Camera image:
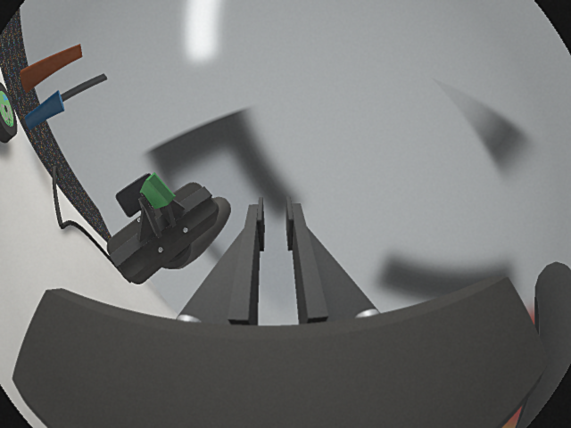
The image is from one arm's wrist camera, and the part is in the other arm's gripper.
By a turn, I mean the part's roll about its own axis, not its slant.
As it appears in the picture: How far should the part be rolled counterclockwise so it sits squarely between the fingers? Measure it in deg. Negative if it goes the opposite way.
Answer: -12.0
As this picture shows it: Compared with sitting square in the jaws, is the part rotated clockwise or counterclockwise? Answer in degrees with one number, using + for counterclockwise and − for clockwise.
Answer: 12.0
